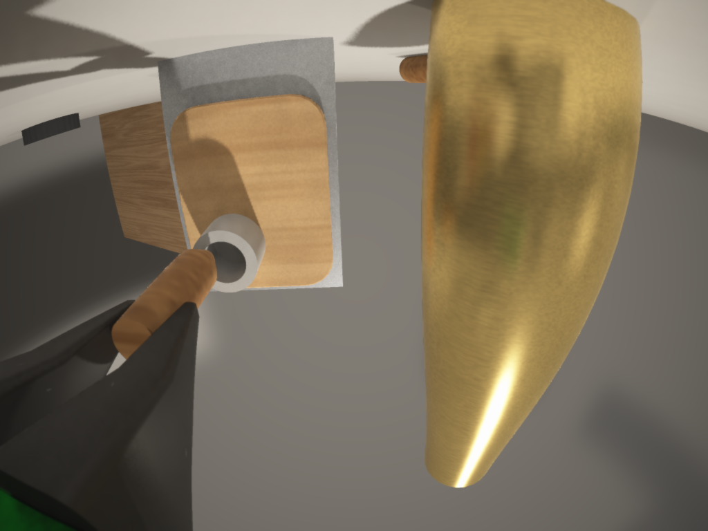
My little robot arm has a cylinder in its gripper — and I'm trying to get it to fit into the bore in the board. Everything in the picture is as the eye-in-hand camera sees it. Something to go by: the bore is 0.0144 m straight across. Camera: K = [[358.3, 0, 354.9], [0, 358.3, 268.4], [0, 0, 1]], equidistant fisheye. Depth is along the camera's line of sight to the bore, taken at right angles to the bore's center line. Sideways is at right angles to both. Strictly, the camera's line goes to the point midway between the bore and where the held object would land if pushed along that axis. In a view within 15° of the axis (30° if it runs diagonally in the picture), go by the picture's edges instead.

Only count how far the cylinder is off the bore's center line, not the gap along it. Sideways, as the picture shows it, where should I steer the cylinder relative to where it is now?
Further right
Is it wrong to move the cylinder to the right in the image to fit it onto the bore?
No
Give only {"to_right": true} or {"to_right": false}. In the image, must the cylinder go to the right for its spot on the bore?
{"to_right": true}
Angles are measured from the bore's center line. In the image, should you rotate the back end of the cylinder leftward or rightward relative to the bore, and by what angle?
Rightward, 3°
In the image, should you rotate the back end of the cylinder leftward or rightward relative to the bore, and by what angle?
Rightward, 3°
